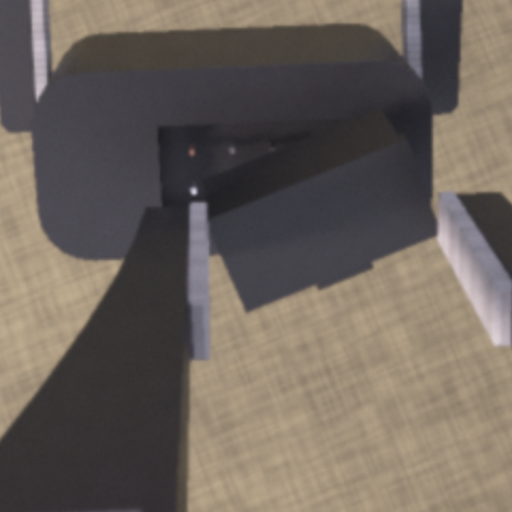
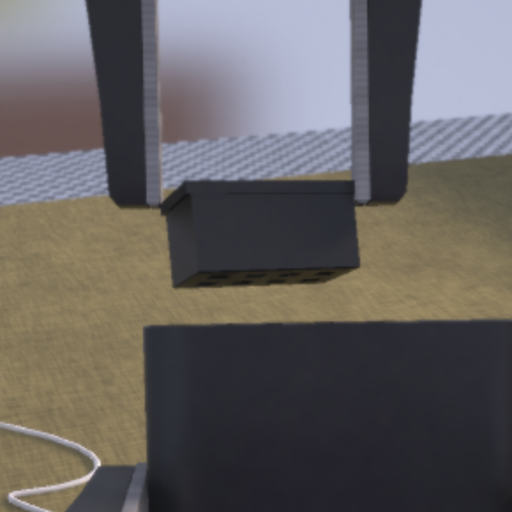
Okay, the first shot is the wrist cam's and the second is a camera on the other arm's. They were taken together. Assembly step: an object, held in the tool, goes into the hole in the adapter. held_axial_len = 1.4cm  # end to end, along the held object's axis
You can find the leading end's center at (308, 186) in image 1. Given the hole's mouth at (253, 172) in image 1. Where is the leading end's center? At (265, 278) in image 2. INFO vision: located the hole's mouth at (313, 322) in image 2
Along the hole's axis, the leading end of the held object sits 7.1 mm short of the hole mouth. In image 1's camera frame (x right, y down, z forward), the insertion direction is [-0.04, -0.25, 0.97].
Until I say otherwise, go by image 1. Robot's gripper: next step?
Tilt the object's rear end 3.0° left and 7.7° toward the camera, pivoting on its leading end. Twist it 19.8° clockwise, as seen from its rear end. Shift the object 7 mm left and 2 mm toward the camera. Then push it straight in.

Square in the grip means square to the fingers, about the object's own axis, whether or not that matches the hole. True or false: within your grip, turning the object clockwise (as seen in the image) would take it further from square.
False

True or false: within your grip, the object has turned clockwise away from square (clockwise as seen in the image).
False

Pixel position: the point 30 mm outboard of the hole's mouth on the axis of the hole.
(262, 236)

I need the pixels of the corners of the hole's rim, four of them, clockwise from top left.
(157, 126), (345, 118), (347, 216), (162, 225)

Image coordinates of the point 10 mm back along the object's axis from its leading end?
(320, 215)

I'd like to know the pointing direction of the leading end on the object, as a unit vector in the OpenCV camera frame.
[-0.12, -0.36, 0.92]

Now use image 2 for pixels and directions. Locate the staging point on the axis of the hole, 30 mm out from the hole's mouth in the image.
(311, 132)

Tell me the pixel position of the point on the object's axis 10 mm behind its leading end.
(259, 217)

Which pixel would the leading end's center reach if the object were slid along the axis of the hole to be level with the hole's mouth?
(266, 323)

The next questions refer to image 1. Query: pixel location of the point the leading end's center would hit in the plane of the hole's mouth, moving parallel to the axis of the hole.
(304, 173)

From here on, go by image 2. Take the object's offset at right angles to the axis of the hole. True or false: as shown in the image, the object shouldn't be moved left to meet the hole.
True

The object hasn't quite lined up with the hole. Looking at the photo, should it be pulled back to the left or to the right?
It should be pulled back to the right.

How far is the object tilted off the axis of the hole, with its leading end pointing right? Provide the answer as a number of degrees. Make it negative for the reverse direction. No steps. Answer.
4.5

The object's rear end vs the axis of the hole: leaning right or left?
left
